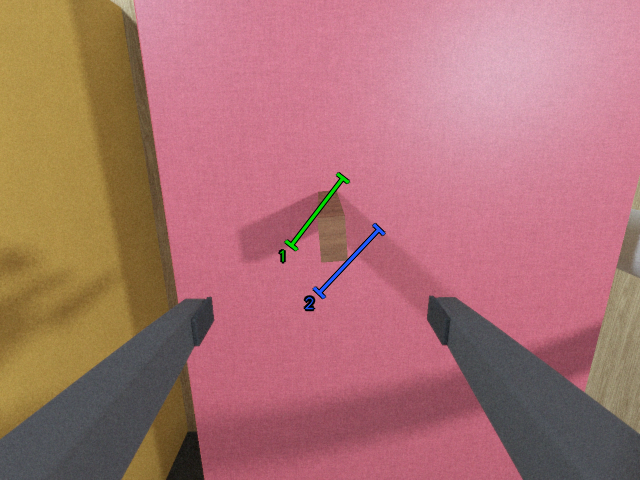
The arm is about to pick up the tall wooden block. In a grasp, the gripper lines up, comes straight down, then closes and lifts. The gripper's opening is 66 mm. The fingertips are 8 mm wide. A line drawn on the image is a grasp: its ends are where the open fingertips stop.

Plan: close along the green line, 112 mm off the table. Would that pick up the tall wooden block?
No.
